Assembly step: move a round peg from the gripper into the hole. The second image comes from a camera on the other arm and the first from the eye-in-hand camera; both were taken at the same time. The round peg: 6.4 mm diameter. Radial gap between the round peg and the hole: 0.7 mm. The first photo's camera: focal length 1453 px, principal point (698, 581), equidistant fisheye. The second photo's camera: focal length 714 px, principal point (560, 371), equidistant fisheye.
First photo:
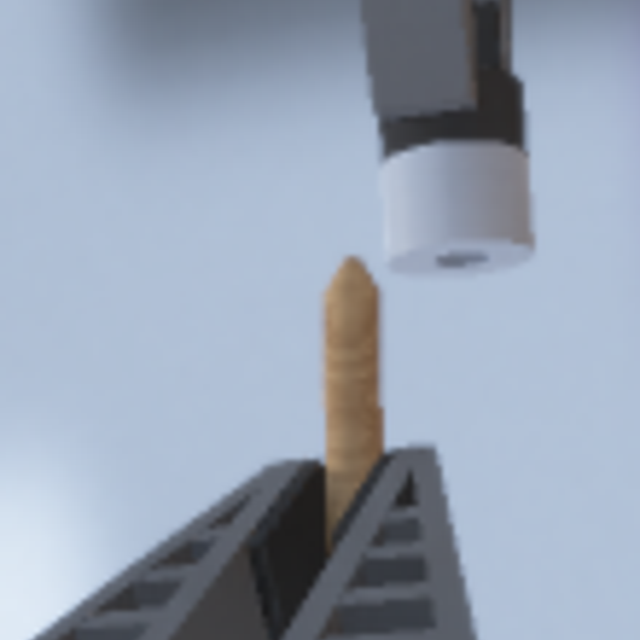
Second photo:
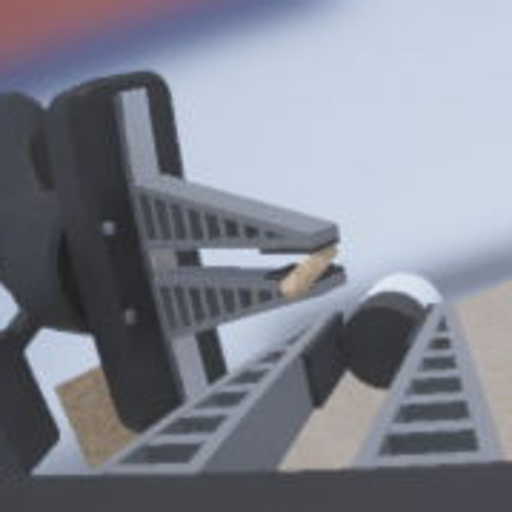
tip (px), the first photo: (352, 258)
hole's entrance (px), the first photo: (460, 259)
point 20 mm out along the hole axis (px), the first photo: (471, 409)
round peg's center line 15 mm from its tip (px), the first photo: (353, 394)
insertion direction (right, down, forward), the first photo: [-0.09, -1.00, 0.00]
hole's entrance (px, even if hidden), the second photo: (404, 311)
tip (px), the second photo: (287, 294)
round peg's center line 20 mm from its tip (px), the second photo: (310, 268)
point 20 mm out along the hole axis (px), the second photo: (420, 287)
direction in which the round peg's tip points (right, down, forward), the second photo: [0.00, 0.46, -0.89]
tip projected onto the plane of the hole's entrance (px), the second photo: (278, 302)
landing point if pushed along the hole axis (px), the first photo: (349, 203)

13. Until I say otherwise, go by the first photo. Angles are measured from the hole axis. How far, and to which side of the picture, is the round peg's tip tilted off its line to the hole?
3° to the right

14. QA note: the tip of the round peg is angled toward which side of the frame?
Right

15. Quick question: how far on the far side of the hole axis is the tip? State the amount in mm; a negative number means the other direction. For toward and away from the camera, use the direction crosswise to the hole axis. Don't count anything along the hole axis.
-30.8

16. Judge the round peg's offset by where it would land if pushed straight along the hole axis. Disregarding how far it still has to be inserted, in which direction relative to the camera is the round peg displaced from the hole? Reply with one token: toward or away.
toward

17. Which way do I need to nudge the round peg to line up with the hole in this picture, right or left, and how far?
Right, 13.0 mm

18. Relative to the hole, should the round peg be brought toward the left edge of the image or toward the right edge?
It should be brought toward the right edge.

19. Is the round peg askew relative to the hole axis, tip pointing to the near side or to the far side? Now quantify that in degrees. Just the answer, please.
1° to the near side
